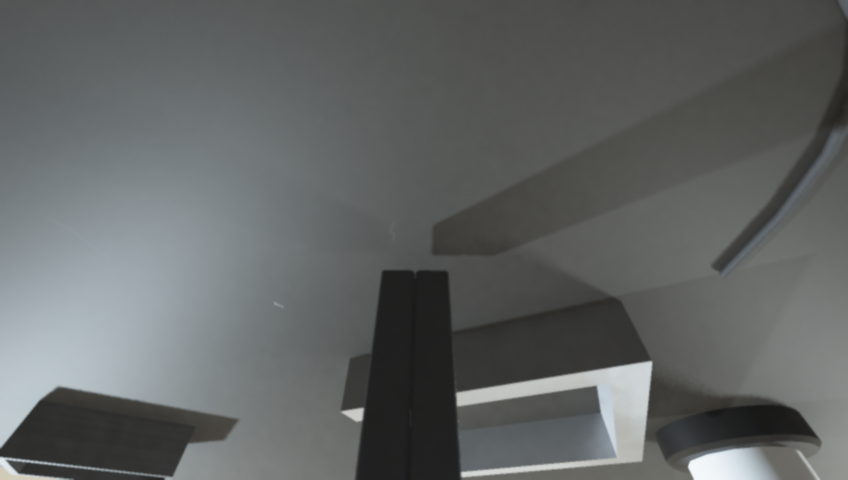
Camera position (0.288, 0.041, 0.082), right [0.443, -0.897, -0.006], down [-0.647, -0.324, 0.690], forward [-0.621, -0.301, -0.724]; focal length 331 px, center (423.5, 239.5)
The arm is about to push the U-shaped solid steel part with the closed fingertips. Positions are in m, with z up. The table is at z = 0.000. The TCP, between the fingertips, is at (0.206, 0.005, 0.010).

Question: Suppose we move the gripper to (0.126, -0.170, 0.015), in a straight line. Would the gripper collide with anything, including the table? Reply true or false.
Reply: true

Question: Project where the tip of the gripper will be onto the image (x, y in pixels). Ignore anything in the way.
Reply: (606, 437)
